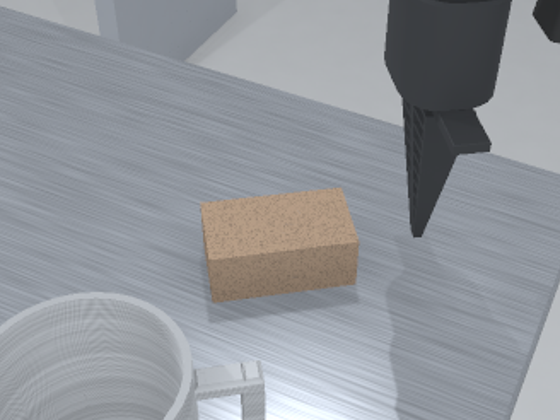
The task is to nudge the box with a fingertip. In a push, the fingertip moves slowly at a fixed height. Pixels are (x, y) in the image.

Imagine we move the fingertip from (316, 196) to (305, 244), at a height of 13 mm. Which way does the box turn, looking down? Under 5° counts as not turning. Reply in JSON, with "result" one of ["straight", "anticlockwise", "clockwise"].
{"result": "clockwise"}
